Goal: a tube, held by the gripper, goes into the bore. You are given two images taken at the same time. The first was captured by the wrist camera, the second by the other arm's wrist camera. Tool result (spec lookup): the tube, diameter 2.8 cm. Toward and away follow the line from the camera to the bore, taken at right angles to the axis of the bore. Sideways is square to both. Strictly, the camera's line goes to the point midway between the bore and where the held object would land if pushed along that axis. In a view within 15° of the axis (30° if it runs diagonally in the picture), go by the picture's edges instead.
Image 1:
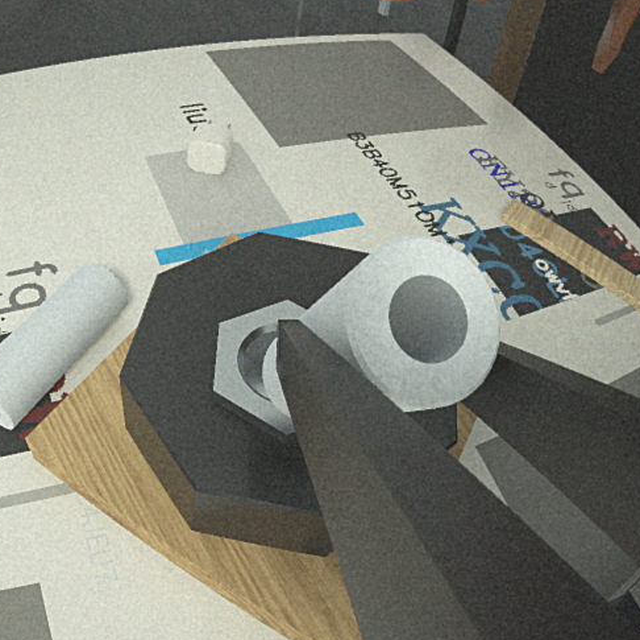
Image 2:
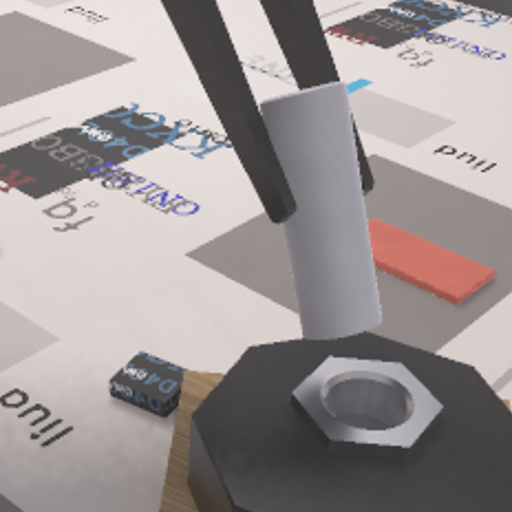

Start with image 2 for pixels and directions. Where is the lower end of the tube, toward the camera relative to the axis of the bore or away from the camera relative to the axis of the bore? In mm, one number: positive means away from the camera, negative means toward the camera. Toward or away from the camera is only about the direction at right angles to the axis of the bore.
11.5

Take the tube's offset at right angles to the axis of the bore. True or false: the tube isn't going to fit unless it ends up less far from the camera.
True

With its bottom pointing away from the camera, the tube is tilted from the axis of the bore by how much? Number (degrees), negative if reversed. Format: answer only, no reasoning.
-20

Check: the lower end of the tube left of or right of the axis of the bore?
Left

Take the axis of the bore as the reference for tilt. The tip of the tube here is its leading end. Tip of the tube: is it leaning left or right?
Right.

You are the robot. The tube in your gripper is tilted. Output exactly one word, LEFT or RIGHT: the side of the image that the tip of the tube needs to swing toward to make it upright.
LEFT
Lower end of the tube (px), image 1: (311, 372)
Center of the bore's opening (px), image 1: (287, 361)
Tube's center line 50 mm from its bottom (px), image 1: (371, 345)
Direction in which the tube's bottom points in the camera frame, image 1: [-0.02, 0.21, 0.98]
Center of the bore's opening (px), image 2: (367, 399)
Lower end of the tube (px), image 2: (342, 327)
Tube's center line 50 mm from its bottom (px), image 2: (317, 180)
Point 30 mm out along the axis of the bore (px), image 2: (383, 329)
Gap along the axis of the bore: 20.0 mm
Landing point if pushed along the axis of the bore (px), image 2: (333, 373)
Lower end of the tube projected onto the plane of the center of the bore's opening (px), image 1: (298, 409)

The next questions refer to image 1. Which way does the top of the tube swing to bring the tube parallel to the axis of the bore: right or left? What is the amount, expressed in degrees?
Left, 11 degrees
